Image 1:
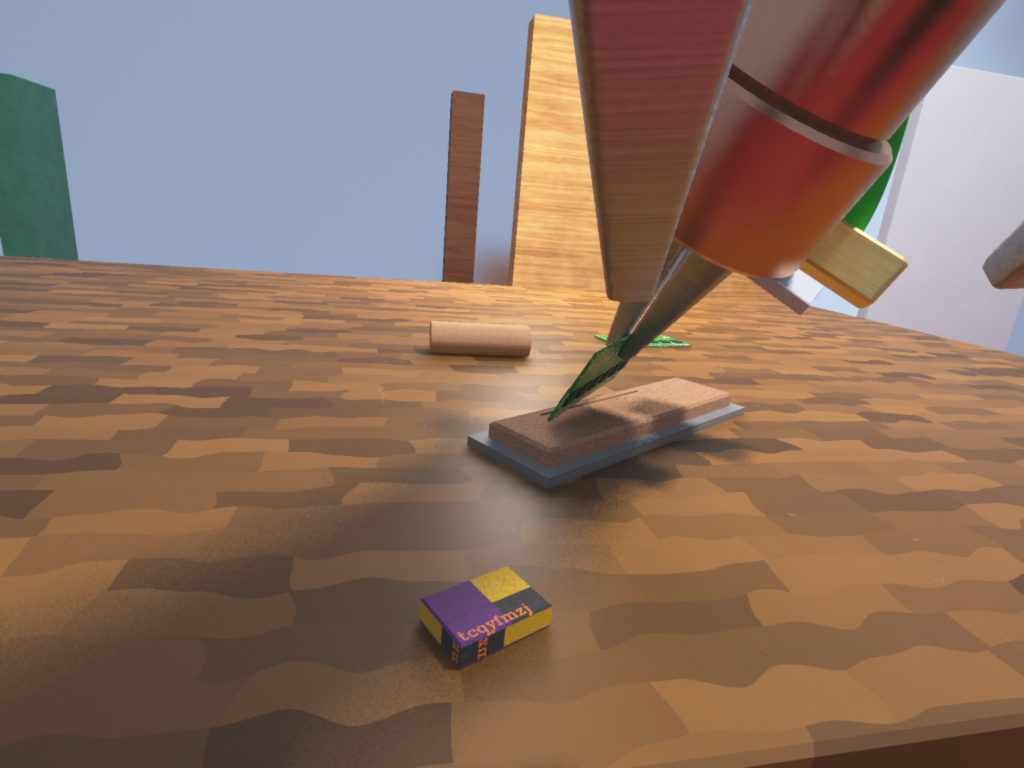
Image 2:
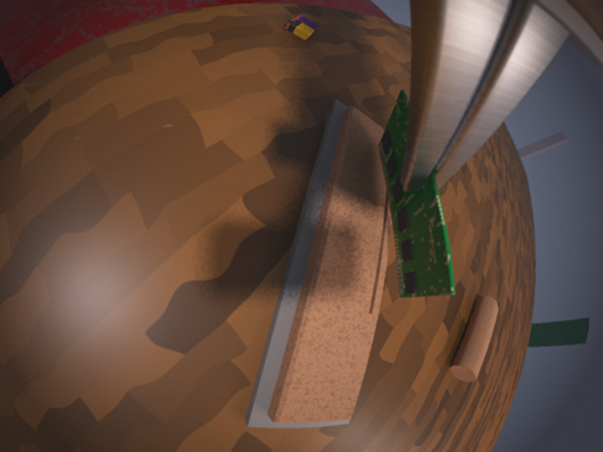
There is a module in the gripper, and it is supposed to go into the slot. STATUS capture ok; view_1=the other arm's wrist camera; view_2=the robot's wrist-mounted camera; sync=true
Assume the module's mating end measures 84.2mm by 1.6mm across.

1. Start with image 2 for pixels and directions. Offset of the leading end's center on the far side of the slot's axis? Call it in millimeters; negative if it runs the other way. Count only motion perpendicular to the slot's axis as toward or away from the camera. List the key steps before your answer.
Image 2: leading end at (391, 214), slot at (383, 229)
Image 1: leading end at (584, 396), slot at (593, 401)
Let g be the gap along the axis, d the offset away from image 2's camera, and s the offset downward in image 2
s ≈ -6.3 mm
In image 2 it looks 6.2 mm out along the axis: 0.76 g + 0.65 d + 0.02 s = 6.2
In image 1 it looks -5.3 mm across the axis (right is positive): -1.0 d + 0.05 s = -5.3
Solving: g = 4.1 mm, d = 5.0 mm
Final answer: 5.0
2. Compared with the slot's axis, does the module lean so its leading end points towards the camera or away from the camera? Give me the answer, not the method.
Away
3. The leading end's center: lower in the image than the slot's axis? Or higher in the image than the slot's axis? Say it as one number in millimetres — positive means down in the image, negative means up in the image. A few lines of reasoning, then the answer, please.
Leading end at (391, 214), slot at (383, 229)
Gap along the axis ≈ 4.1 mm
Pushed straight in, it lands at (386, 216)
Its miss has a component of 12.2 px up in the image
Scale that way ≈ 1.93 px/mm
Offset = 12.2 / 1.93 = 6.3 mm
Final answer: -6.3
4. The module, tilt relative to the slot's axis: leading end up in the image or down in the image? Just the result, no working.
Down
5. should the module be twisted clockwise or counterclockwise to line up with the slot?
clockwise
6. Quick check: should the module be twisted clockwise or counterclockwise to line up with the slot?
clockwise
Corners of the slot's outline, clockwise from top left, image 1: (540, 414), (634, 390), (637, 391), (543, 415)
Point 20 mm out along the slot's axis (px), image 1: (597, 367)
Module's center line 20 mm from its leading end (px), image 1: (604, 370)
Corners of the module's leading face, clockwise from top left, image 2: (378, 149), (380, 149), (402, 293), (399, 293)
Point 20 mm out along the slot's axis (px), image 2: (415, 220)
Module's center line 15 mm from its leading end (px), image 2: (402, 202)
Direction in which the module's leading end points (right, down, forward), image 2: [0.02, 0.30, 0.95]
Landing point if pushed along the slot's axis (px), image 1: (583, 403)
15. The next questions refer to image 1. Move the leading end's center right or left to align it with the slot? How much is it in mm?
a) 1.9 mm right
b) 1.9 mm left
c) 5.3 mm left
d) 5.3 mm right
d
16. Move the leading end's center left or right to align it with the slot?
Right
